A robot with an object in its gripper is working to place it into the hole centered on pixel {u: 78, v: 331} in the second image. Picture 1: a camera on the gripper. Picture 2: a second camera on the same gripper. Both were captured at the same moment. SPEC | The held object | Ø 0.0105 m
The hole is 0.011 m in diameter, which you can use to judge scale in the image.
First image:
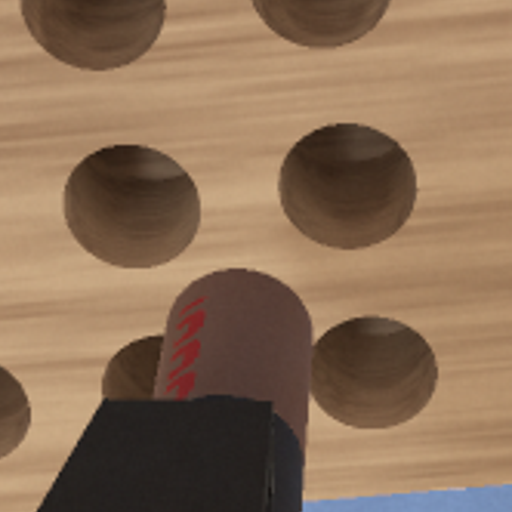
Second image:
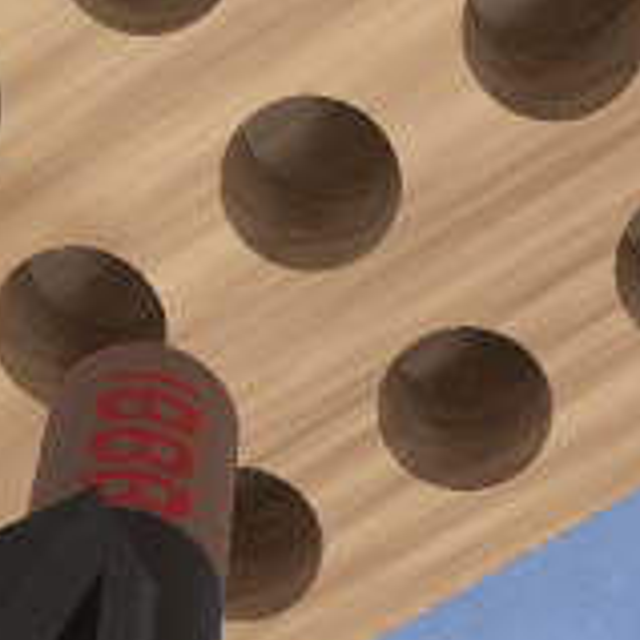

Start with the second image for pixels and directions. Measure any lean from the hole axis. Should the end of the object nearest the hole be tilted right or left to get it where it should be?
right
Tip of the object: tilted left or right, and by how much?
Left by 3°
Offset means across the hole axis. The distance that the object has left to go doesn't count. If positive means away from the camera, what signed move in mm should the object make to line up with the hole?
+5.0 mm
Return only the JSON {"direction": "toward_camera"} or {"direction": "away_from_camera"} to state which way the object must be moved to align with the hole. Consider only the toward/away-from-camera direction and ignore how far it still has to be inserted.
{"direction": "away_from_camera"}
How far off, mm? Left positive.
-5.1 mm
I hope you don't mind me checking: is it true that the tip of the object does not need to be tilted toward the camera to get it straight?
Yes
